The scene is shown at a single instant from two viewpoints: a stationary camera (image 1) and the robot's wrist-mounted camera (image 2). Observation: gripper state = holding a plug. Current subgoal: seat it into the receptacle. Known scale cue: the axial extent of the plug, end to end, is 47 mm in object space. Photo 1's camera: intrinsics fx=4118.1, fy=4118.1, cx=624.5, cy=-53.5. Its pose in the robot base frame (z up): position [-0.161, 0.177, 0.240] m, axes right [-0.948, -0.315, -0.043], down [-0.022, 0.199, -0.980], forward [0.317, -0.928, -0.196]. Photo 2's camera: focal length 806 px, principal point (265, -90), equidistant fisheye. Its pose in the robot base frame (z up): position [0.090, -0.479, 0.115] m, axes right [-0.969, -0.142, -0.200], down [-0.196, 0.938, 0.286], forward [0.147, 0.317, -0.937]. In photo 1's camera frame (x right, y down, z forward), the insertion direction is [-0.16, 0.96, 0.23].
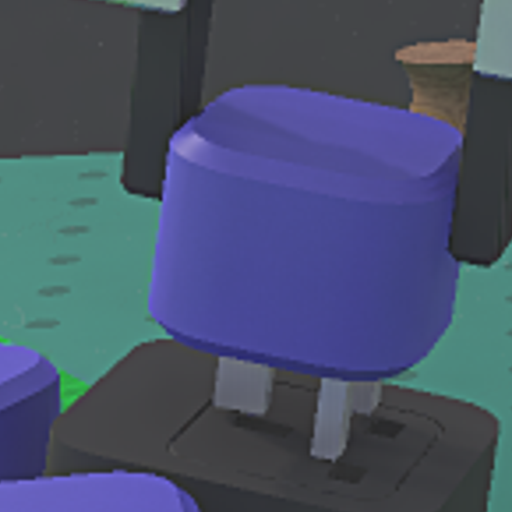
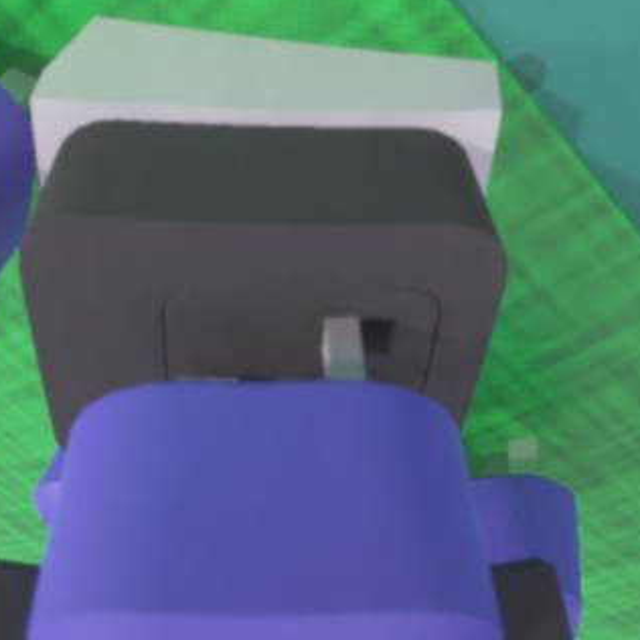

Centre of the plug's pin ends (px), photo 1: (286, 418)
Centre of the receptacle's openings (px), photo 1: (308, 436)
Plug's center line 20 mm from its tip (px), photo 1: (304, 298)
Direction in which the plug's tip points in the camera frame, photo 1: [-0.16, 0.96, 0.23]
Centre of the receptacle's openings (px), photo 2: (296, 389)
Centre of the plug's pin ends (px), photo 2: (264, 384)
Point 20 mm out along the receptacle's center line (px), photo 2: (301, 508)
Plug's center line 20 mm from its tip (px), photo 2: (265, 506)
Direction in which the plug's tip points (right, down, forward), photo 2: [0.00, -0.30, 0.95]
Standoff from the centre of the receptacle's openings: 1.2 mm
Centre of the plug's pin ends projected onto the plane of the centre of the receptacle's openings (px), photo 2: (264, 378)
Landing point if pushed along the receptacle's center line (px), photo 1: (285, 425)
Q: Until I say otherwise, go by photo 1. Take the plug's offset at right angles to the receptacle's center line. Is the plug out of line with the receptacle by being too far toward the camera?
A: No
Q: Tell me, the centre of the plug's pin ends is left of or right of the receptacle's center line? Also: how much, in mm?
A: 3.7 mm left
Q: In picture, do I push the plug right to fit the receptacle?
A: Yes
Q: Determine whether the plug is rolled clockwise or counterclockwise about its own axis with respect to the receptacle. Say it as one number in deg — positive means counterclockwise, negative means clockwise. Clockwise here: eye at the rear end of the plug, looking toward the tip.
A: 2
